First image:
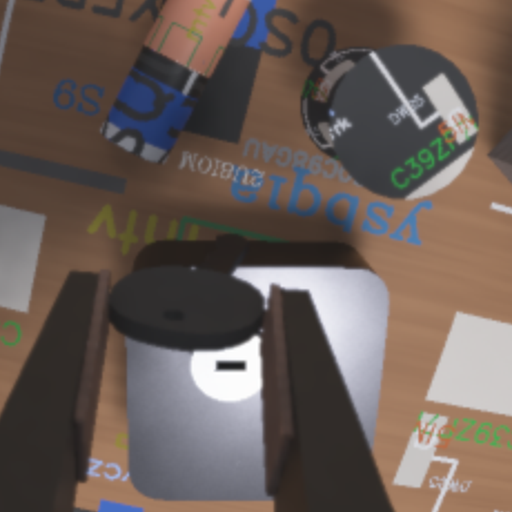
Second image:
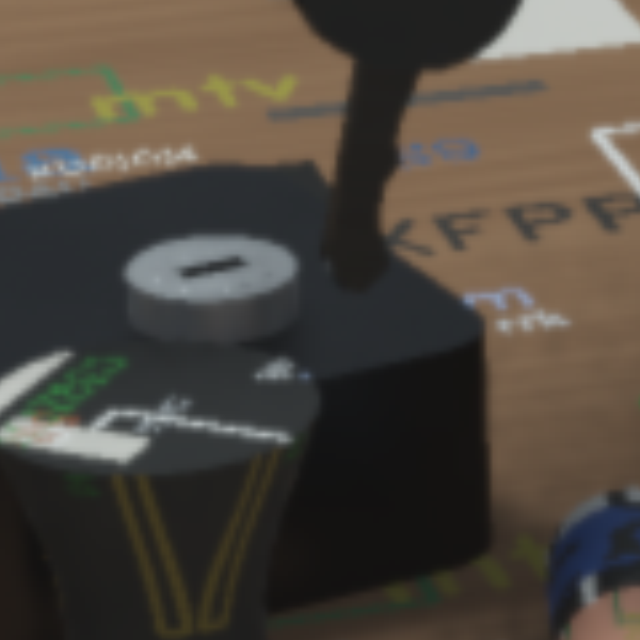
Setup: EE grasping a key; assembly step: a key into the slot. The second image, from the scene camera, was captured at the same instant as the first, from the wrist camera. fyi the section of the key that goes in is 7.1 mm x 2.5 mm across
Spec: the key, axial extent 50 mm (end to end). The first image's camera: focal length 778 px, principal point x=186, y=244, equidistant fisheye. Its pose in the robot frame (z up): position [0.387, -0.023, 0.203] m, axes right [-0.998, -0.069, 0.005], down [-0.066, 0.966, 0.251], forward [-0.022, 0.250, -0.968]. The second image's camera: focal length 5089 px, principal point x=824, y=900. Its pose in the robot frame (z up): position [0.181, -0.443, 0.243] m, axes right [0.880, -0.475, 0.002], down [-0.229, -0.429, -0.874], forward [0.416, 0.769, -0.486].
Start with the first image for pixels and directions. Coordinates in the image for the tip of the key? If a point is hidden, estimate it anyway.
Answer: x=235, y=239
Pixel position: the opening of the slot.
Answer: x=230, y=365
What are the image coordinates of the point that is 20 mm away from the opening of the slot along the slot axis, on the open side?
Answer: x=235, y=402
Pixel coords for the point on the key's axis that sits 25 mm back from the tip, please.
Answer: x=205, y=281
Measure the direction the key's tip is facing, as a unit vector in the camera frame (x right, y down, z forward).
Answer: [0.28, -0.32, 0.90]
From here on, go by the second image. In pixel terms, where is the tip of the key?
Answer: x=350, y=289
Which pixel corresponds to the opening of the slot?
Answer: x=211, y=268
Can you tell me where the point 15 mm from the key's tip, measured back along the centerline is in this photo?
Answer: x=375, y=148
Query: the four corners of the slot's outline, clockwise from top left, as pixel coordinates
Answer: x=173, y=270, x=237, y=256, x=249, y=265, x=185, y=279
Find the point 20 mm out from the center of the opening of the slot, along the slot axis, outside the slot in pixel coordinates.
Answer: x=201, y=95
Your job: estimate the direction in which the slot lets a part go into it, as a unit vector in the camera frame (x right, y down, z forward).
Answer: [0.00, 0.87, 0.49]
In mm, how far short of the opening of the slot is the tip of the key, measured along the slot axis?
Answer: 9.1 mm
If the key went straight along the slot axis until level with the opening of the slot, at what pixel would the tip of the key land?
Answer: x=353, y=369
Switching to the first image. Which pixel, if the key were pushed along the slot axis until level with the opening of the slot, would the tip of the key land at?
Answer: x=232, y=229
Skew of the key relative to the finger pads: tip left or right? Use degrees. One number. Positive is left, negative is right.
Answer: -16
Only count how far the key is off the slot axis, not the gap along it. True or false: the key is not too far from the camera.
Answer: True
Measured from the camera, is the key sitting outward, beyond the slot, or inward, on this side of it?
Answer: Inward
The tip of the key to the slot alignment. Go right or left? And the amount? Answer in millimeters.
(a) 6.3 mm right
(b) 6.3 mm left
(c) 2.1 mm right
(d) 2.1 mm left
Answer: b
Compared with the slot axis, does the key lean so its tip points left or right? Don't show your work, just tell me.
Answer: Right
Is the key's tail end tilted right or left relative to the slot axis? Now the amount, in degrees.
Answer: 17 degrees left
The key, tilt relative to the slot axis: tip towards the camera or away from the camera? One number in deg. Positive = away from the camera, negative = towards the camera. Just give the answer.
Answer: -2
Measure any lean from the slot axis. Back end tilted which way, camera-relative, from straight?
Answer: Away from the camera.
